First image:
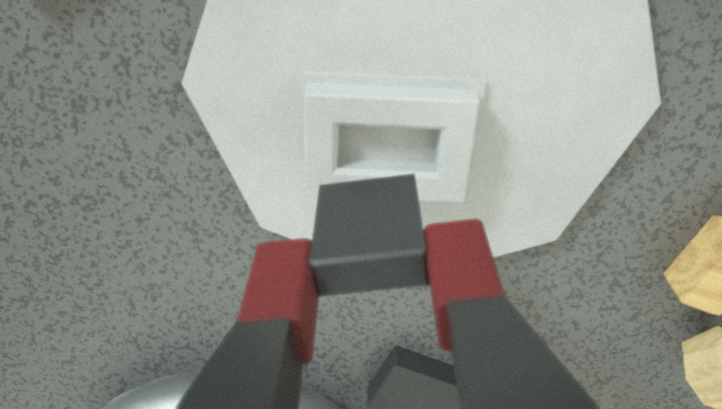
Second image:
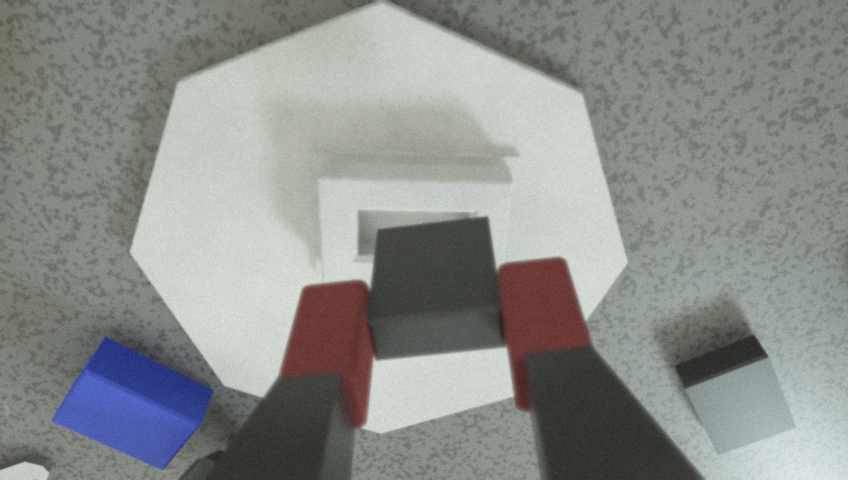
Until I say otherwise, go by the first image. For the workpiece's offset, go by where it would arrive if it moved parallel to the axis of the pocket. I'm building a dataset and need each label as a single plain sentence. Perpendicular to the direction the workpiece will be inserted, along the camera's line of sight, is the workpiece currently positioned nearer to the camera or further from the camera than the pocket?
It is positioned further from the camera.

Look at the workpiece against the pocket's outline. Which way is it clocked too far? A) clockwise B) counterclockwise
B

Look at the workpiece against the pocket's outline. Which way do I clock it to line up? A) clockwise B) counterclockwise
A

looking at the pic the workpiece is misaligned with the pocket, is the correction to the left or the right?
to the right
